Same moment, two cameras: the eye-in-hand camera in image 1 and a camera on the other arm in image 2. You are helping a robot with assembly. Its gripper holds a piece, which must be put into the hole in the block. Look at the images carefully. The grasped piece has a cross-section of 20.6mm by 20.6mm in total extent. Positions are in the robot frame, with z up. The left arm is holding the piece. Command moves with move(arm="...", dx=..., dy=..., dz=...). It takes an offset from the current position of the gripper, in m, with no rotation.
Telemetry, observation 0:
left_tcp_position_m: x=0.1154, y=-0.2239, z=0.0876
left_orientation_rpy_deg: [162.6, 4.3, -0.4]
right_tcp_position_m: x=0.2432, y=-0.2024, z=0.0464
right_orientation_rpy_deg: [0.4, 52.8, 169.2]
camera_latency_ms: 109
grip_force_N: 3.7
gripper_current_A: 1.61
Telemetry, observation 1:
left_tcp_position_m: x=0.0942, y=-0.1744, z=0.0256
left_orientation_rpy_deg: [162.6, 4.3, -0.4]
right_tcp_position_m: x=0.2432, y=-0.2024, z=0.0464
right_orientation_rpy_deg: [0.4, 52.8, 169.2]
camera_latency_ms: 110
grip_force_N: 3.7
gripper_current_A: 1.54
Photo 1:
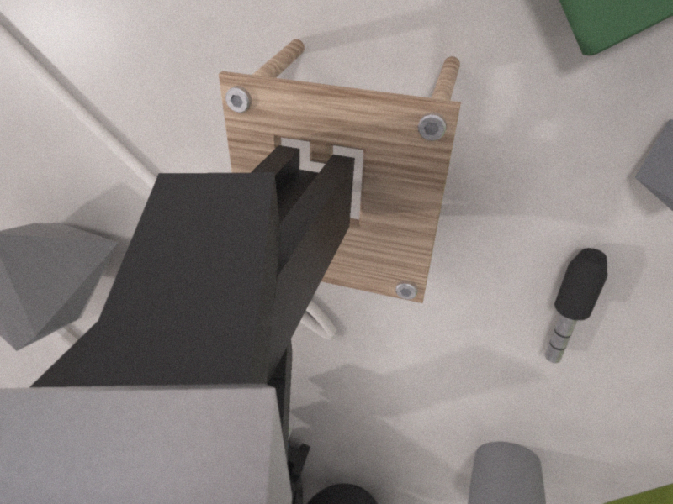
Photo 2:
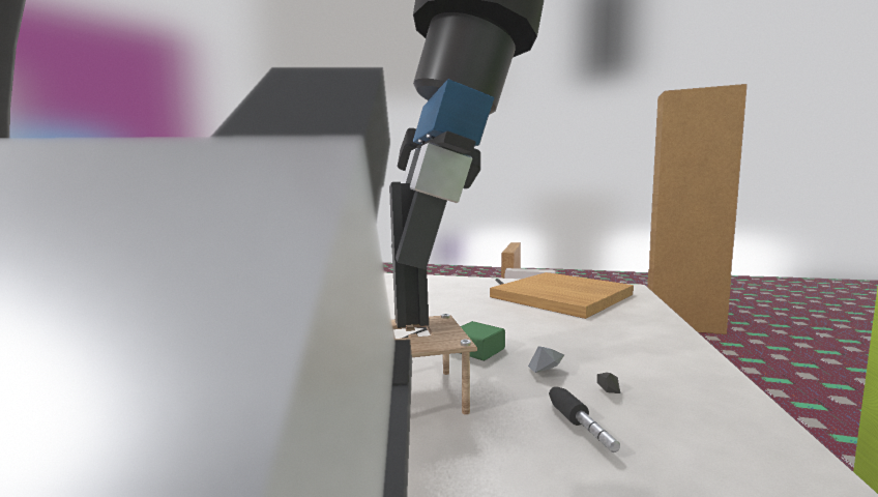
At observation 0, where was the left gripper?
x=0.1154, y=-0.2239, z=0.0876

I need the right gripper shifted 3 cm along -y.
move(arm="right", dx=0.0000, dy=-0.0300, dz=0.0000)
